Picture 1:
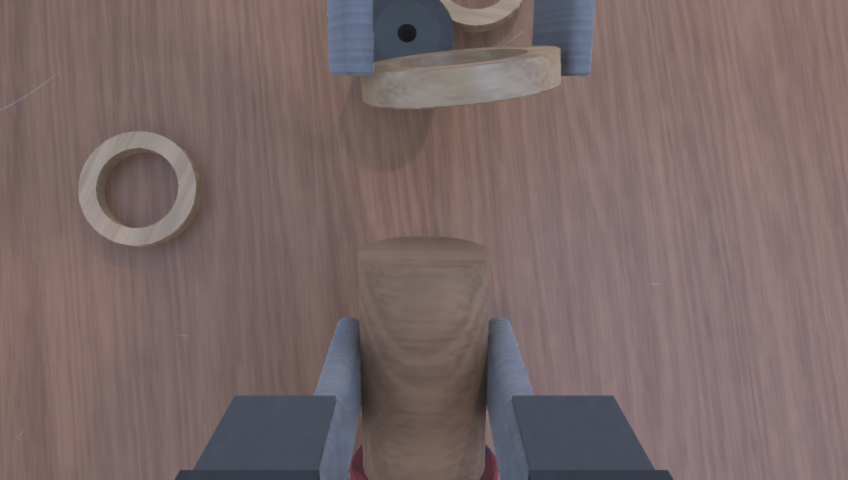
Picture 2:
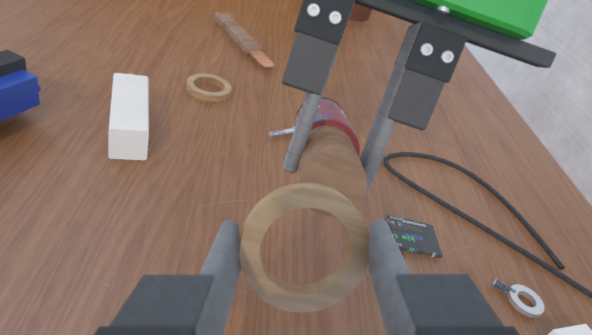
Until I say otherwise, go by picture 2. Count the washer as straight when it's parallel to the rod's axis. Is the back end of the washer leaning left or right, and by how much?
Right, 7.8°

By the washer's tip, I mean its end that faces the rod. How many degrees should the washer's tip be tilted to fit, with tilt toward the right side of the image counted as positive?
7.8°

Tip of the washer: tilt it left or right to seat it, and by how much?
Right by 7.8°

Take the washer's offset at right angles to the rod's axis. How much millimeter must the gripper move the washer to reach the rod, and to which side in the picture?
11 mm to the right

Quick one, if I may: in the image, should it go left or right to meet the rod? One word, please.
right

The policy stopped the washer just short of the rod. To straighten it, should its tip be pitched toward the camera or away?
Its tip should be pitched toward the camera.

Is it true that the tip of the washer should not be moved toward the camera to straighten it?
No

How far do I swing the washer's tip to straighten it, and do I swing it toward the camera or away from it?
3.8°, toward the camera

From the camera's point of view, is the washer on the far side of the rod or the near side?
The far side

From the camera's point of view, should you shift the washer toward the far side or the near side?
The near side

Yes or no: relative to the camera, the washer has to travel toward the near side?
Yes
